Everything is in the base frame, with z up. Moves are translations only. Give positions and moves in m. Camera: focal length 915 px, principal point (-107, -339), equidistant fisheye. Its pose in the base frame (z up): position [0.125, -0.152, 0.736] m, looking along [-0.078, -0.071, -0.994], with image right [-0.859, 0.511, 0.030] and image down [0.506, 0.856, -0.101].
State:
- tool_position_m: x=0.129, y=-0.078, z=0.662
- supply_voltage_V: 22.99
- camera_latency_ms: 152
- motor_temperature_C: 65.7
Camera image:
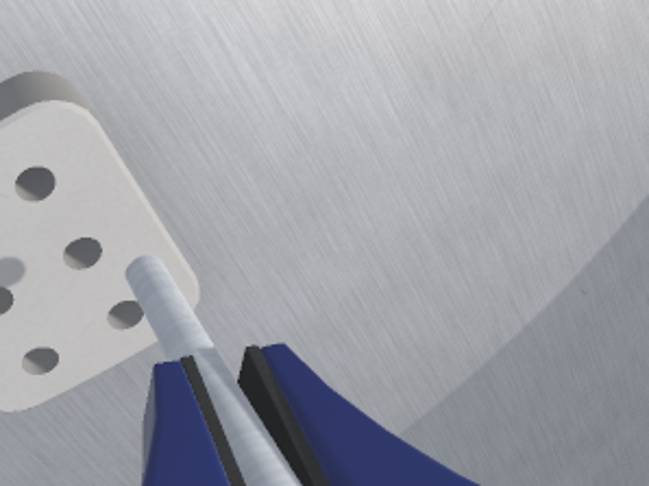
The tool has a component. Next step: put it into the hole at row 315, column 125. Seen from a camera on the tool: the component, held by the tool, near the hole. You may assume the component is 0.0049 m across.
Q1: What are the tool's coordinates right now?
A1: x=0.129, y=-0.078, z=0.662
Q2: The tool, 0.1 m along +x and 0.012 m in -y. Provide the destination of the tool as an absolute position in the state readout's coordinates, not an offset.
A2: x=0.229, y=-0.090, z=0.662
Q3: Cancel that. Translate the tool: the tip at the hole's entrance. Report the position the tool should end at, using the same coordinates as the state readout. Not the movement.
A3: x=0.135, y=-0.061, z=0.647
